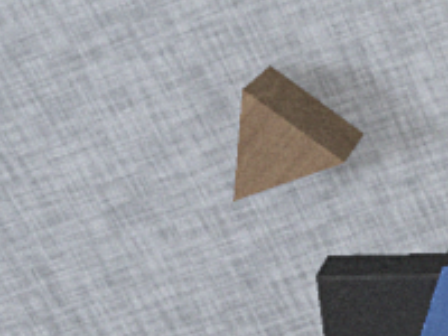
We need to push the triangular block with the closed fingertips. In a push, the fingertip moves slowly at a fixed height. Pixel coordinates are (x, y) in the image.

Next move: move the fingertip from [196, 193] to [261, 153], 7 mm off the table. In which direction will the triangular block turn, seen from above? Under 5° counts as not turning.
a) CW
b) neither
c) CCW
c
